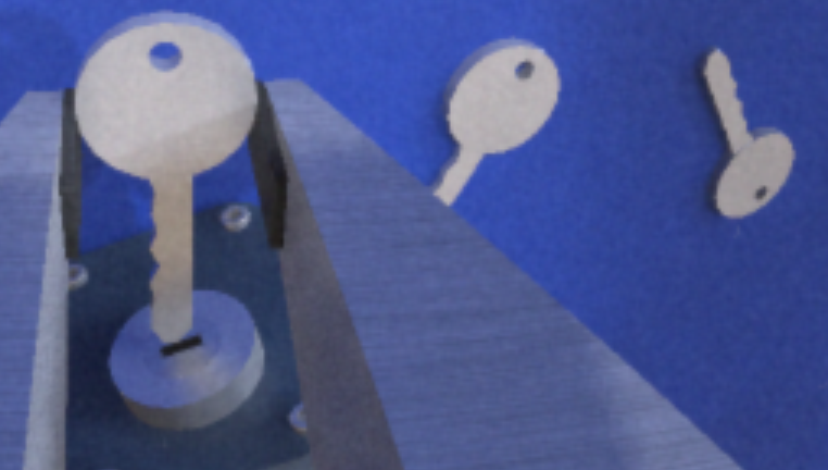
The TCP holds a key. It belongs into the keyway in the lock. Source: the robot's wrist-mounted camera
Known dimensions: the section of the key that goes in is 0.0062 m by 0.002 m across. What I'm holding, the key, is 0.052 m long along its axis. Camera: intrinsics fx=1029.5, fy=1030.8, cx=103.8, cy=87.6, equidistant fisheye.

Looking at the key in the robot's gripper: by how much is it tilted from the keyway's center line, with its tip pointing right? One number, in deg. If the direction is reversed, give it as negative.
-17
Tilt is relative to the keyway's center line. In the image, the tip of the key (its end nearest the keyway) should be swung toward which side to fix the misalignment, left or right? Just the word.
right
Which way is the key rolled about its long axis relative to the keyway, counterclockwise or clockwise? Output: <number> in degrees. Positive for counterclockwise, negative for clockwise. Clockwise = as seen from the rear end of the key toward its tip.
-7
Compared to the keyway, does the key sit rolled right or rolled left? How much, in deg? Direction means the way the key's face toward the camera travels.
left, 7 deg
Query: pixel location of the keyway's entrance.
[181, 346]
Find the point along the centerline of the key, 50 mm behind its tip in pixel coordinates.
[164, 35]
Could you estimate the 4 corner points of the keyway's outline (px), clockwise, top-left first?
[159, 347], [200, 333], [203, 344], [162, 358]
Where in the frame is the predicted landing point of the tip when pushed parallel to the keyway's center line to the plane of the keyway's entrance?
[174, 346]
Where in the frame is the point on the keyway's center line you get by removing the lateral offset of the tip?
[177, 337]
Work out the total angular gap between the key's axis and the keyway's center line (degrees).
17 deg
